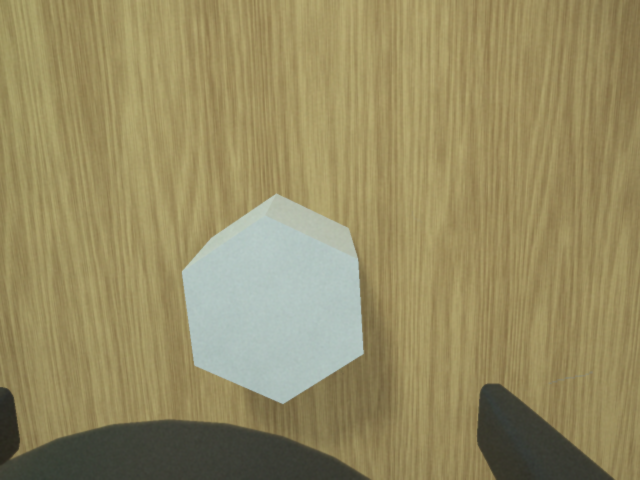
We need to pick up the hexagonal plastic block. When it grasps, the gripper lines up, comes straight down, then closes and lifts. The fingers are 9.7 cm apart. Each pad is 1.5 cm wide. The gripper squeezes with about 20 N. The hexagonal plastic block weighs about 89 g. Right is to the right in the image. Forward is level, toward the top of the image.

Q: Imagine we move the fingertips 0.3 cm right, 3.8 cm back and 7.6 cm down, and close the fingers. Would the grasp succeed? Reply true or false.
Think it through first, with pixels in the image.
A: Open fingertips: [151, 397] and [417, 395]
Their height above the table: 1.5 cm
Way in: clear.
Between the pads: nothing. They close 0.7 cm to the side of it.
Answer: false

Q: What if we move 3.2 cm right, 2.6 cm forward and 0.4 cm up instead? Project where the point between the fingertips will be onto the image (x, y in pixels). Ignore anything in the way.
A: [408, 305]
